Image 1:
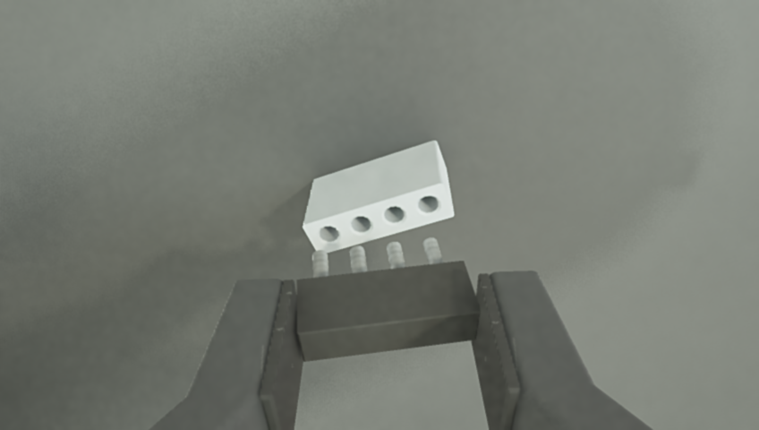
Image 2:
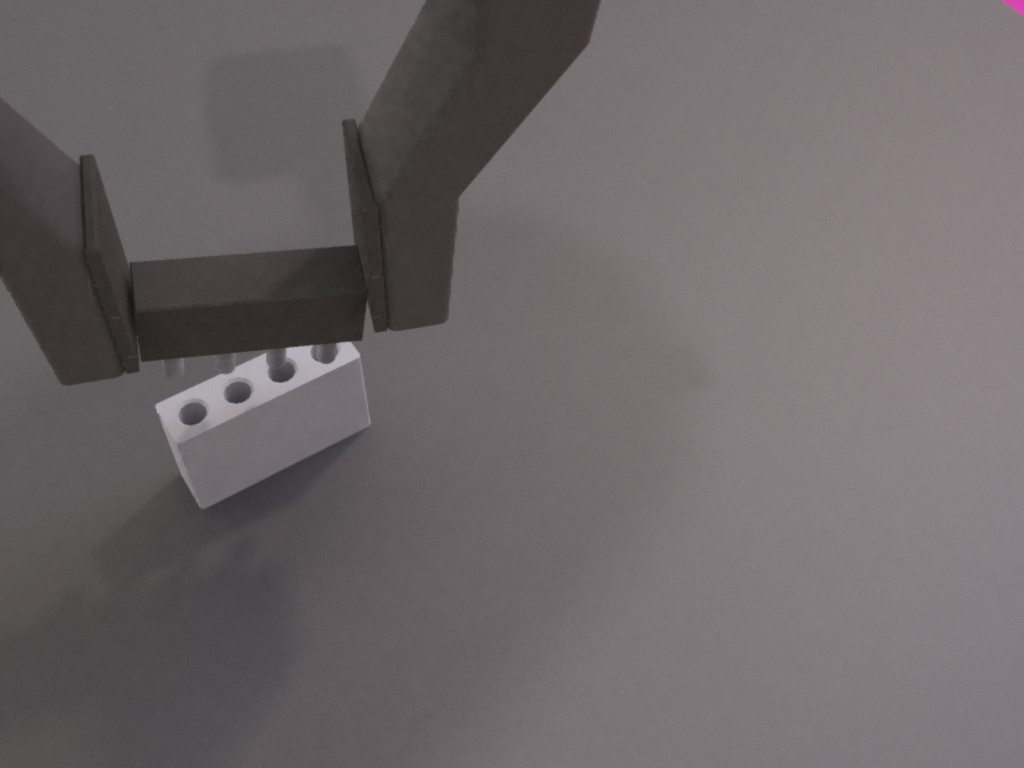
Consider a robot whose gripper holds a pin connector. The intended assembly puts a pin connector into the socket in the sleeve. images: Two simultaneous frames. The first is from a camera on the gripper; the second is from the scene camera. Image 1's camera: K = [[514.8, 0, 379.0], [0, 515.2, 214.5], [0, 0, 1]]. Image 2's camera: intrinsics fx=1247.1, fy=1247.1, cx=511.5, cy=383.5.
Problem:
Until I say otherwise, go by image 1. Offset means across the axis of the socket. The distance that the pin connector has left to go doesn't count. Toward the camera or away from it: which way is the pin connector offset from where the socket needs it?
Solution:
Away

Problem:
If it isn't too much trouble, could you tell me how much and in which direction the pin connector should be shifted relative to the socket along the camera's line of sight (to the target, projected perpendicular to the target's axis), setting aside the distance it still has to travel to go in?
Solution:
2 mm toward the camera

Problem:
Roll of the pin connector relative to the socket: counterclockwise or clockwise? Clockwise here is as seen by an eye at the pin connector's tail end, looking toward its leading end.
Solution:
Clockwise

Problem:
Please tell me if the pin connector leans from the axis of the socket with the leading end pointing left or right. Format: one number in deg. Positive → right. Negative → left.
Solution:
-9

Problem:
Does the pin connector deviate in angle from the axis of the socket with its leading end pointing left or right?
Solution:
Left

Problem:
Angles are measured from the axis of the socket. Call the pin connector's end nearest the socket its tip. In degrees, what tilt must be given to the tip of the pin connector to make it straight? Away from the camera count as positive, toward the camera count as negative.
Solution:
+6°

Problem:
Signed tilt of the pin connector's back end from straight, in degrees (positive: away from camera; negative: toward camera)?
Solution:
+6°

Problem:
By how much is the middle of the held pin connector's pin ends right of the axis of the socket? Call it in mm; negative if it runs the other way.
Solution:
0

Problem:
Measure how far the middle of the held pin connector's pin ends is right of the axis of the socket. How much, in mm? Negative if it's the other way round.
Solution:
0
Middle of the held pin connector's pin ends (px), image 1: (375, 248)
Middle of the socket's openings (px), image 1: (377, 220)
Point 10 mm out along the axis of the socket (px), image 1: (376, 249)
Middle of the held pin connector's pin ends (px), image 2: (251, 363)
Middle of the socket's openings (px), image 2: (259, 380)
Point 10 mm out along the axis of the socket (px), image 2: (248, 342)
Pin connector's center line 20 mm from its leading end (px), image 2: (250, 288)
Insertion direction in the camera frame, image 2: [0.00, 0.61, 0.80]
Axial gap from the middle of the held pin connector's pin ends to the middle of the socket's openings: 7 mm
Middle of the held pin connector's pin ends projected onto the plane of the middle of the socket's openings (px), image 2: (258, 390)
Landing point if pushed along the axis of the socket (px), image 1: (376, 228)
